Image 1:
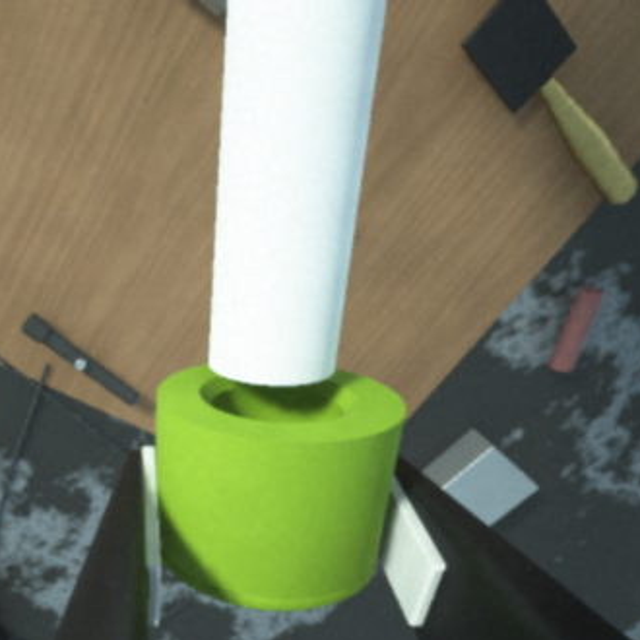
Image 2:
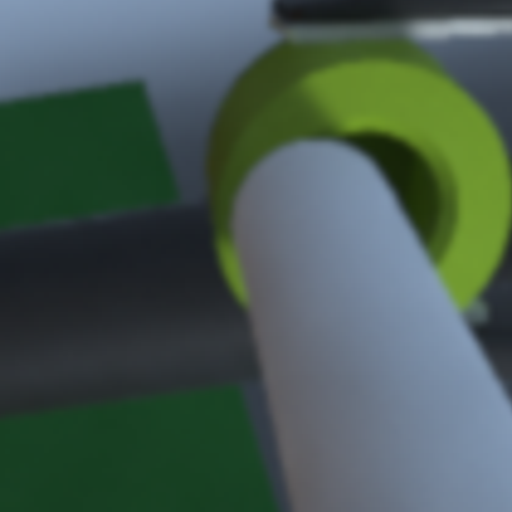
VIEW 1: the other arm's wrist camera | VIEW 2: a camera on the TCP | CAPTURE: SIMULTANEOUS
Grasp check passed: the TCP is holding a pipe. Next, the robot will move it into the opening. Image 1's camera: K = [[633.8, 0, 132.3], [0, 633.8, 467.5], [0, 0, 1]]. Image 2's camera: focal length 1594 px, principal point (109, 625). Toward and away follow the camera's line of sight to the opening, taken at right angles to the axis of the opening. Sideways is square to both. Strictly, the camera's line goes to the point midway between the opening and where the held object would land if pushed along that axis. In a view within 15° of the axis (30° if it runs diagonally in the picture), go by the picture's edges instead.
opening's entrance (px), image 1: (277, 394)
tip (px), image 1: (270, 365)
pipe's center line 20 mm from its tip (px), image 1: (285, 211)
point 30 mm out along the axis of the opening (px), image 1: (303, 139)
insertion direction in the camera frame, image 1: [0.00, 0.90, 0.44]
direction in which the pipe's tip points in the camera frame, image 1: [0.00, 0.90, 0.44]
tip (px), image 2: (311, 221)
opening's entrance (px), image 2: (363, 215)
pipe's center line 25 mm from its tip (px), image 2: (340, 296)
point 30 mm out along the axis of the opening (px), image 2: (407, 305)
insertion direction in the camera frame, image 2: [0.00, -0.50, 0.87]
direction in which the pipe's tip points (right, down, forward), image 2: [0.00, -0.50, 0.87]
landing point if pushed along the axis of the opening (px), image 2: (309, 215)
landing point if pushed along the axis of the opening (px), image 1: (269, 380)
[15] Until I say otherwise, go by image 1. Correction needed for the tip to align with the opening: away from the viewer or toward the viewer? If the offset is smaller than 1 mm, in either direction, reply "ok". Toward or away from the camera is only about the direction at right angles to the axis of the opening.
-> toward
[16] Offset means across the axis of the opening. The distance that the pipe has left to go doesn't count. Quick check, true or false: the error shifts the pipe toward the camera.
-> False
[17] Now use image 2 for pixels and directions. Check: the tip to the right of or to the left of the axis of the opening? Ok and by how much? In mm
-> 5.2 mm left
